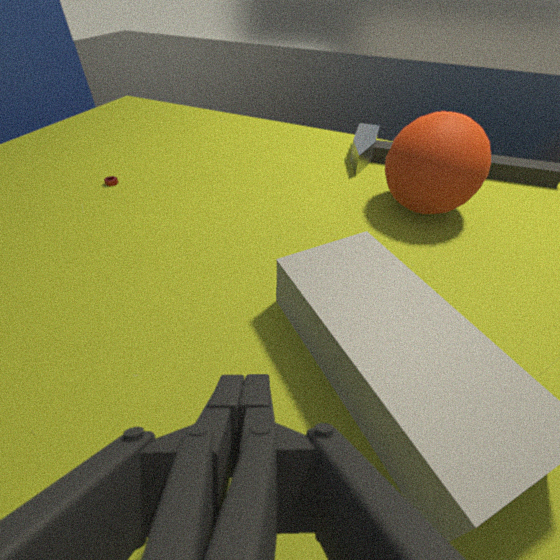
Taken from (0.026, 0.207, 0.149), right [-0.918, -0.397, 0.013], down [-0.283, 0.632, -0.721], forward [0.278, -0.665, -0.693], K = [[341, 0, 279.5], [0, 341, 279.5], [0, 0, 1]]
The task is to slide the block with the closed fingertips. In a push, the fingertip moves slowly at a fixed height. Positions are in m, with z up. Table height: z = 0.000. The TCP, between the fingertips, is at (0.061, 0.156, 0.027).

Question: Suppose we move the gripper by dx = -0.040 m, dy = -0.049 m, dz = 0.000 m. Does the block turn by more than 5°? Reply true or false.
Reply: false

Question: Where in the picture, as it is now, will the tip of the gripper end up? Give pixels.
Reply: (378, 341)

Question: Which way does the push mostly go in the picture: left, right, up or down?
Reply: right

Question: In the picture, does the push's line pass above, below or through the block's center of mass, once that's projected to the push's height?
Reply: Through it

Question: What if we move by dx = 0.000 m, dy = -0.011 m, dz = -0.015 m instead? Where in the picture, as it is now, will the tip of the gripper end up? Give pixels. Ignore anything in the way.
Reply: (259, 397)

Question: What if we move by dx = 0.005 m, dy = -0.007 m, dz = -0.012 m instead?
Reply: (244, 397)
